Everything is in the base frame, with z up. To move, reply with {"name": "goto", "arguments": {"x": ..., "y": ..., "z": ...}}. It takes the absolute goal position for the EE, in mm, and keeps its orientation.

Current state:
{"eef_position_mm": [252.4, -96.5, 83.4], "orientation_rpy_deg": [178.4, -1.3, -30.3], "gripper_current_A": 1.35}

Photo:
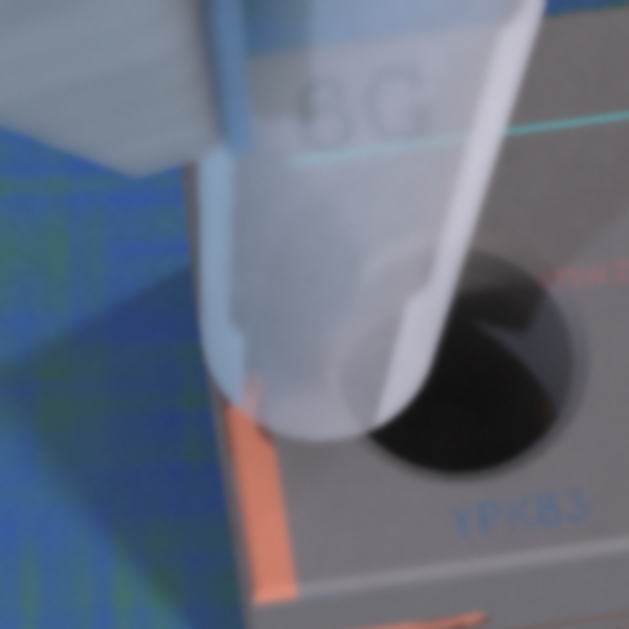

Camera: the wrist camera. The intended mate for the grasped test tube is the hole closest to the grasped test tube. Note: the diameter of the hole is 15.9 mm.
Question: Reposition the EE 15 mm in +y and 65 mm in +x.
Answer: {"name": "goto", "arguments": {"x": 317.4, "y": -81.5, "z": 83.4}}
